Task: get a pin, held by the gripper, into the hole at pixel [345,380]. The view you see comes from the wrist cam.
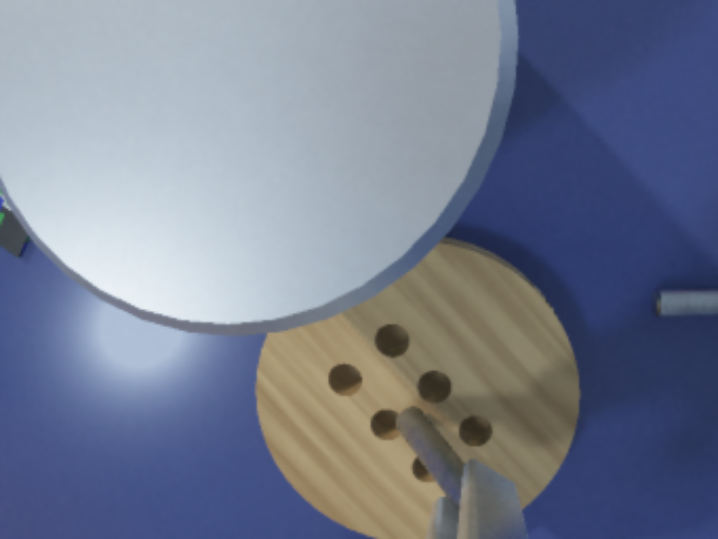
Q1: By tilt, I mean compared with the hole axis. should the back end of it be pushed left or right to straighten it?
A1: left
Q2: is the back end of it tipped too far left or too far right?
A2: right
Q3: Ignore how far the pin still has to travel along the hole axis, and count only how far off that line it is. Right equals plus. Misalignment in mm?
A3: 15.3 mm
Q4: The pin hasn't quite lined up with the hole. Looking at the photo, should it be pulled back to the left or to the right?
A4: It should be pulled back to the left.
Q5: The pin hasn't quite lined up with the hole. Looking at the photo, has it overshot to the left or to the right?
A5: It has overshot to the right.
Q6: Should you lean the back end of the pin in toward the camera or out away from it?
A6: toward
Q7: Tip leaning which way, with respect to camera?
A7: Toward the camera.
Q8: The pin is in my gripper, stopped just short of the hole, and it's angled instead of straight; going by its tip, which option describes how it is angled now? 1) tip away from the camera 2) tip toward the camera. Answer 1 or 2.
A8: 2
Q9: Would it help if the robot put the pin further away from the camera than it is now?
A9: No
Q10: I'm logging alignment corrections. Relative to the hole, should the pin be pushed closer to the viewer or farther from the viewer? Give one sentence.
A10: It should be pushed closer to the viewer.
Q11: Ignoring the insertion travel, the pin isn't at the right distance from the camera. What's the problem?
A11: It's too far from the camera.
